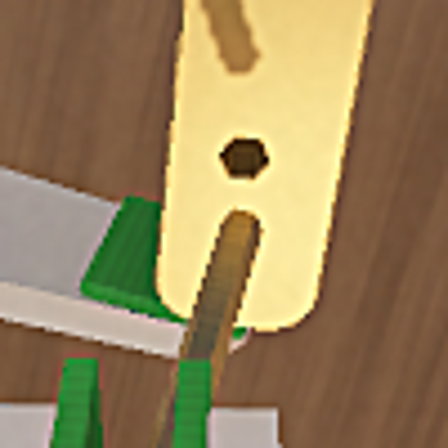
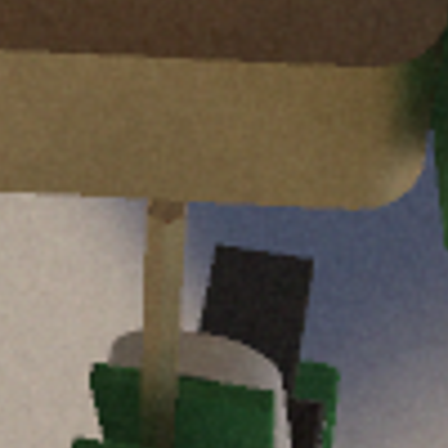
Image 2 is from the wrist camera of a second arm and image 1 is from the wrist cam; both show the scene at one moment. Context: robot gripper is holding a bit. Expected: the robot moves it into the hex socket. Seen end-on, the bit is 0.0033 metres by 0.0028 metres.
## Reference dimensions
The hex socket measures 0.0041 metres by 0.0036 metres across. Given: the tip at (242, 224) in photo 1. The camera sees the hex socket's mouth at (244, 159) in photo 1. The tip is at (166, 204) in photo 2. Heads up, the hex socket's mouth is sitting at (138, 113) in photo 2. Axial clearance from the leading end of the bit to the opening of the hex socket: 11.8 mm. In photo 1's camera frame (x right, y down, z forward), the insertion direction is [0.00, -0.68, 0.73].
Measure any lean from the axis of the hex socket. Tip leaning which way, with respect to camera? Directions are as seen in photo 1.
Toward the camera.

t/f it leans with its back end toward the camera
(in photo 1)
false

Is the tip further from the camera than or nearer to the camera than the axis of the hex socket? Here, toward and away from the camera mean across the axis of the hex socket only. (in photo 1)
nearer

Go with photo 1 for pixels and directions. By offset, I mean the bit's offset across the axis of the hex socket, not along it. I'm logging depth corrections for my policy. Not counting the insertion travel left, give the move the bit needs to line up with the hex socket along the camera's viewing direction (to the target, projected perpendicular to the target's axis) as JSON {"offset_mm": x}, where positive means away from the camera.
{"offset_mm": 1.2}

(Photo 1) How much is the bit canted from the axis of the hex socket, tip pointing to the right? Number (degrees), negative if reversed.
9

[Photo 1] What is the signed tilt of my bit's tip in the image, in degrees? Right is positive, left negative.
9°
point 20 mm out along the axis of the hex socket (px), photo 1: (240, 301)
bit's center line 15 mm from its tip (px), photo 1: (203, 349)
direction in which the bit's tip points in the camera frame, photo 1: [0.17, -0.70, 0.70]
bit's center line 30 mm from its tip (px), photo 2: (158, 420)
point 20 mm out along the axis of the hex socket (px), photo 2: (156, 255)
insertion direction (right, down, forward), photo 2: [0.00, -0.60, -0.80]
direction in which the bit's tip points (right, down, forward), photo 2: [0.07, -0.71, -0.70]
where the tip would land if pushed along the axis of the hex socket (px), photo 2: (156, 116)
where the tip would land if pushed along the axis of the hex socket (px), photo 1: (245, 145)

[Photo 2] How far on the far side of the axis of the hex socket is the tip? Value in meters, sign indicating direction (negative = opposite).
-0.0003
